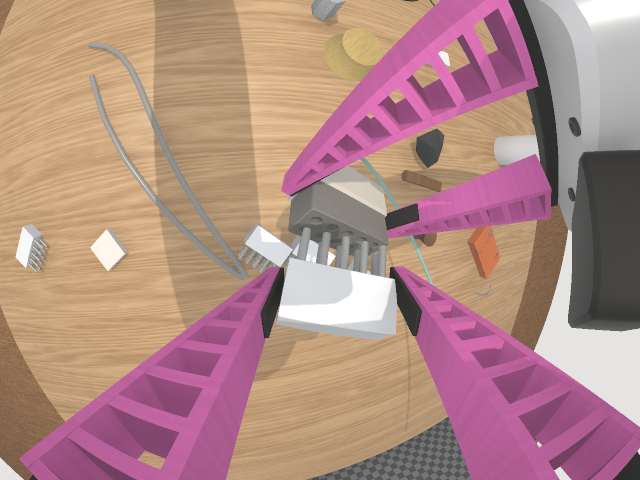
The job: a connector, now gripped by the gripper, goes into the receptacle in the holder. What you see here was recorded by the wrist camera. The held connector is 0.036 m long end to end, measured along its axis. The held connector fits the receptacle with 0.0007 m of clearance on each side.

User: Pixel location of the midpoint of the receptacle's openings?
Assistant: (341, 238)
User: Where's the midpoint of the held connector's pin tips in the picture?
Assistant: (343, 243)
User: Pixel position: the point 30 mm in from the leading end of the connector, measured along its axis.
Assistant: (335, 314)
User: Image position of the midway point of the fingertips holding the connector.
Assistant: (337, 277)
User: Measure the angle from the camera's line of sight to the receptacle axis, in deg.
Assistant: 58 degrees
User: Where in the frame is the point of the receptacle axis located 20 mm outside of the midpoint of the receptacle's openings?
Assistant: (342, 281)
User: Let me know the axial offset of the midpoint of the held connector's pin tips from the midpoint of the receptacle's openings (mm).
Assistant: 4.3 mm
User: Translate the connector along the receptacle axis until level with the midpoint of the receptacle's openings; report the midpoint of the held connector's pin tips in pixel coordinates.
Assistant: (342, 234)
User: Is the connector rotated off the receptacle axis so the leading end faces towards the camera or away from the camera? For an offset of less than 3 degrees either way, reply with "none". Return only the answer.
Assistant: none
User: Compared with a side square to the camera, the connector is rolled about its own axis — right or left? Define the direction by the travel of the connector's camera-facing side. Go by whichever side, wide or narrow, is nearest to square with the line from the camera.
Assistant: Right
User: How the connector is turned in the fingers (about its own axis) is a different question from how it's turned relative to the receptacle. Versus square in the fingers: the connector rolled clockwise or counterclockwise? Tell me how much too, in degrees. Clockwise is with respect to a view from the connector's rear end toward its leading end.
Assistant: Clockwise, 13 degrees
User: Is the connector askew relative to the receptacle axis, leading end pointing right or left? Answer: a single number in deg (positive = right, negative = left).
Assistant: 7
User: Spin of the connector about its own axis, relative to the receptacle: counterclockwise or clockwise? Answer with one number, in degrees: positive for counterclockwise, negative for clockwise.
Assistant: 24
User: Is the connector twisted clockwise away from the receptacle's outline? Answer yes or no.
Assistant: No
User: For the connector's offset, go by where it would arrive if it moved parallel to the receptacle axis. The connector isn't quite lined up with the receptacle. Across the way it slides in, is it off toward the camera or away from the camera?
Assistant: toward
